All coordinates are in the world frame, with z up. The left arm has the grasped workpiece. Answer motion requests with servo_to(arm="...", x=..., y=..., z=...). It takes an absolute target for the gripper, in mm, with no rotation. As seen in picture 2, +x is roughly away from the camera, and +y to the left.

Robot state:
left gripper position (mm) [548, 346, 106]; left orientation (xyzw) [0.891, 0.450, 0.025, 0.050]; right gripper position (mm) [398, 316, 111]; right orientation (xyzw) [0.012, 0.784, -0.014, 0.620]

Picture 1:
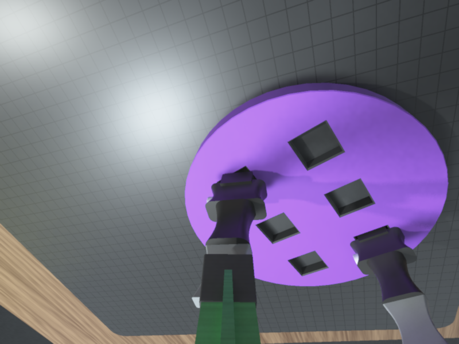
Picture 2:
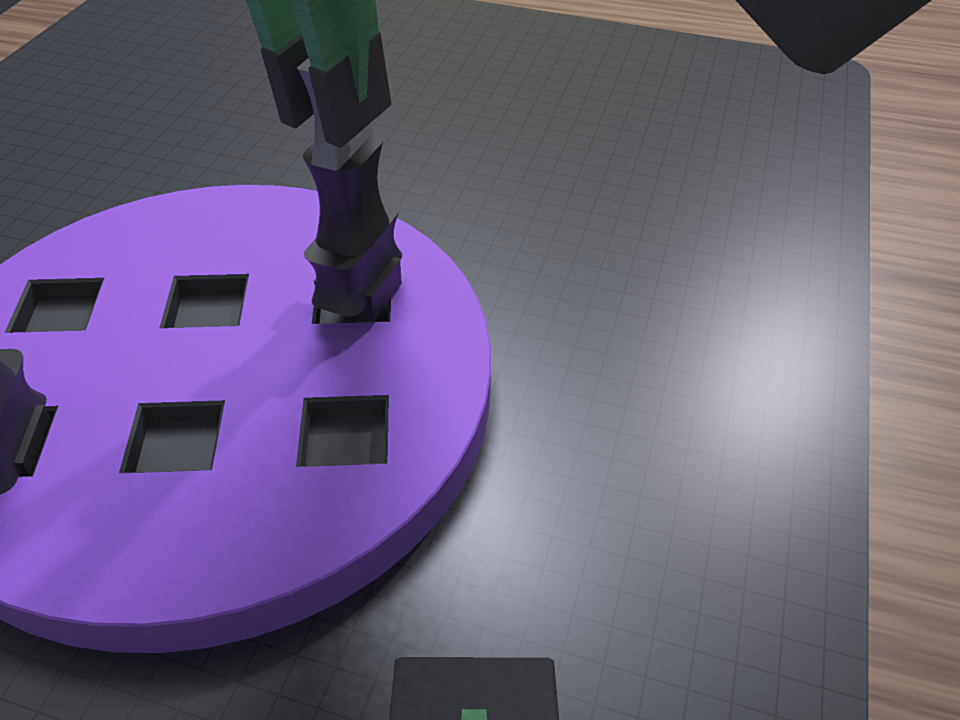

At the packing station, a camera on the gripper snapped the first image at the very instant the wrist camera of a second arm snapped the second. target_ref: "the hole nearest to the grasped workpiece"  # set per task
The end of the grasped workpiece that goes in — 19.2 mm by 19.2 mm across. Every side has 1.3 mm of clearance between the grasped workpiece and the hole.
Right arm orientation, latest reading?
[0.012, 0.784, -0.014, 0.620]
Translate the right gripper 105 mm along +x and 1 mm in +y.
servo_to(arm="right", x=503, y=317, z=111)
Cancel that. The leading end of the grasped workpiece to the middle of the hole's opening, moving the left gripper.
servo_to(arm="left", x=549, y=348, z=105)
